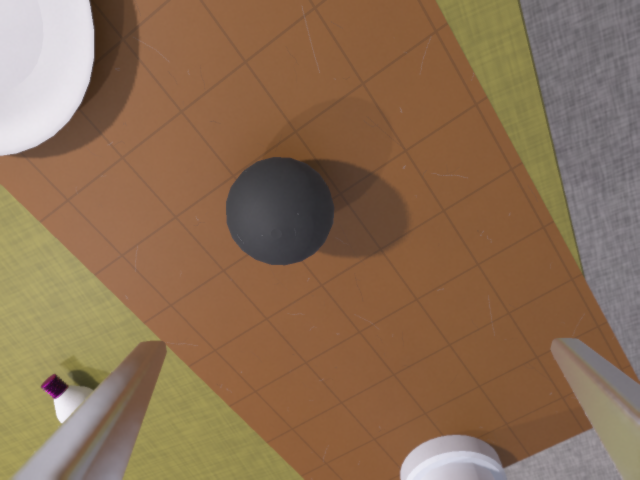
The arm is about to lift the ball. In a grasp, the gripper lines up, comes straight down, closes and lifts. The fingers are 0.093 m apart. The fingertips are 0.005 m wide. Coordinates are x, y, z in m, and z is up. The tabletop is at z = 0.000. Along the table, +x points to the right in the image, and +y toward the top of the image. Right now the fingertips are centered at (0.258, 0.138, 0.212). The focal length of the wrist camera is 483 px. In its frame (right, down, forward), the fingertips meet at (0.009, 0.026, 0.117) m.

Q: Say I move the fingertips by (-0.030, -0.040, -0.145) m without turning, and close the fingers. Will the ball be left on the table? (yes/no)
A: yes

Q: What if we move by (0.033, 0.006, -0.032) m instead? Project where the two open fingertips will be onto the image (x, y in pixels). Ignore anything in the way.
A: (304, 263) and (618, 261)
